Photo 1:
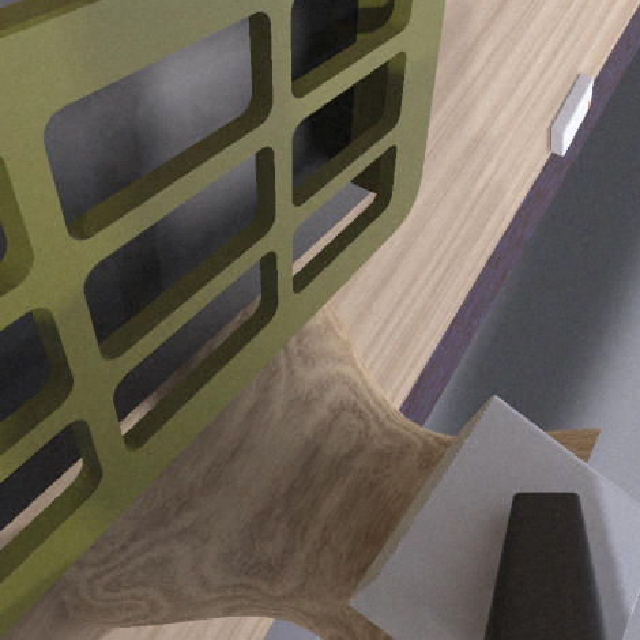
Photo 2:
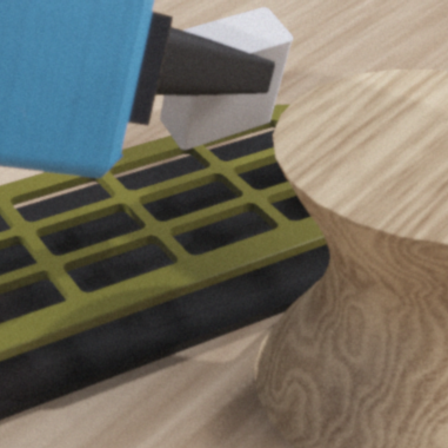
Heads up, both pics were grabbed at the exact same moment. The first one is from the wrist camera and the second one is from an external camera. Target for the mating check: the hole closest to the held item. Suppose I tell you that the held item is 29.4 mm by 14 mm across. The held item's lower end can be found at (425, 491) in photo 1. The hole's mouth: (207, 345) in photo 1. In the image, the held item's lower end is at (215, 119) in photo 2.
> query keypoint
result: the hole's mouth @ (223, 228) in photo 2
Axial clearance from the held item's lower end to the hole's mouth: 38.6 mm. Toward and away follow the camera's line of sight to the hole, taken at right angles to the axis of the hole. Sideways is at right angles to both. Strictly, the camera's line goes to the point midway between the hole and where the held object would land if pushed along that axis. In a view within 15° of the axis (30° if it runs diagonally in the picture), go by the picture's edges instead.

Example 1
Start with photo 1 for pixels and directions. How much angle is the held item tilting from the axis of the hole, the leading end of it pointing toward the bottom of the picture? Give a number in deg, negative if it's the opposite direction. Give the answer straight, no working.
-9
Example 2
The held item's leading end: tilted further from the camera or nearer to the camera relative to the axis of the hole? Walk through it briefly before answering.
If it were straight, the held item would be seen about 81° from end-on
It's seen about 95° from end-on
Its tail end leans 95 - 81 = 14° further from the camera, so its leading end points nearer to the camera
=> nearer
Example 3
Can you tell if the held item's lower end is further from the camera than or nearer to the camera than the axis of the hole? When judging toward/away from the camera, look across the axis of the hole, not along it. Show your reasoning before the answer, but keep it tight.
Photo 1: leading end at (425, 491), hole at (207, 345)
Photo 2: leading end at (215, 119), hole at (223, 228)
Let g be the gap along the axis, d the offset away from photo 1's camera, and s the offset downward in photo 1
s ≈ 3.7 mm
In photo 1 it looks 33.3 mm out along the axis: 0.89 g + 0.46 d - 0.01 s = 33.3
In photo 2 it looks -3.4 mm across the axis (right is positive): 0.88 d - 0.47 s = -3.4
Solving: g = 38.4 mm, d = -1.9 mm
=> nearer
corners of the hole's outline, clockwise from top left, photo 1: (109, 388), (276, 244), (278, 313), (128, 459)
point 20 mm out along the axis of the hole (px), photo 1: (324, 406)
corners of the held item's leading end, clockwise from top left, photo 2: (157, 117), (246, 89), (272, 121), (182, 151)
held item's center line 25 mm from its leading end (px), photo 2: (230, 50)
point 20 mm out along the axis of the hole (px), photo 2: (225, 172)
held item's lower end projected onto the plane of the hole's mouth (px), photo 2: (212, 232)
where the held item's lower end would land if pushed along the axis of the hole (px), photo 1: (186, 365)
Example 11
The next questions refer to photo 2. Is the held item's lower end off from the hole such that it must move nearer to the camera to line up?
no
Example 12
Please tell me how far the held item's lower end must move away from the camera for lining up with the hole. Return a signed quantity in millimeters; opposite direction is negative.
2.3
